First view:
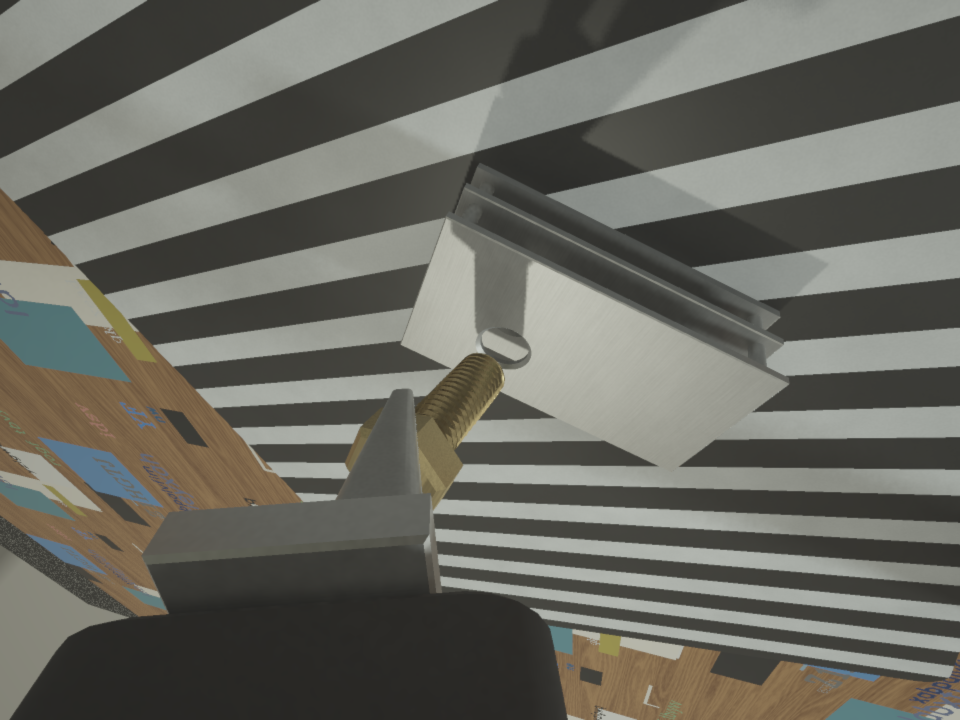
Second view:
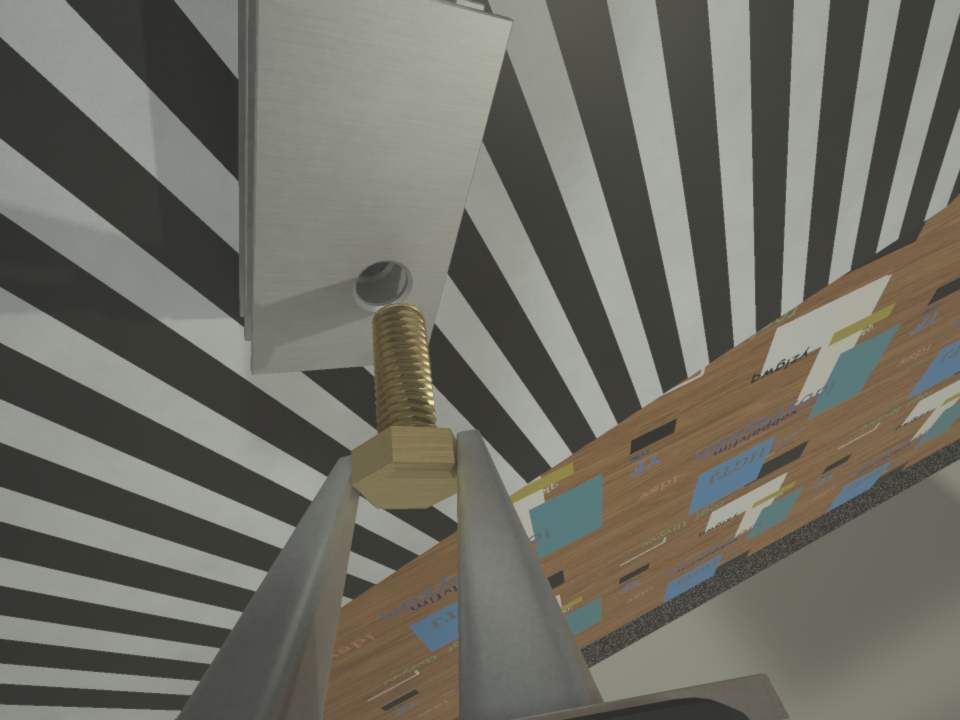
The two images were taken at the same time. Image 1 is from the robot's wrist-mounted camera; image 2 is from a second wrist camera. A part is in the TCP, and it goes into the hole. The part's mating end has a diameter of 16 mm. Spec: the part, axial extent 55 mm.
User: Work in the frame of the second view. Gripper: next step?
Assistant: Swing the part's tail end 17° right and 5° towards the camera, pivoting on its leading end. Shift the part 3.5 mm towards the camera. Then slide it straight in.
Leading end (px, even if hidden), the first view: [482, 373]
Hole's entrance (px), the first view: [503, 349]
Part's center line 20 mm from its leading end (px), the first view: [454, 405]
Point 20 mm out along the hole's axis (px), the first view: [486, 392]
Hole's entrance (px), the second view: [383, 287]
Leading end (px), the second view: [398, 318]
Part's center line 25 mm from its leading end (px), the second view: [404, 388]
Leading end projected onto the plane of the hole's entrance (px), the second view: [386, 295]
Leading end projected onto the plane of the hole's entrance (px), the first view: [493, 347]
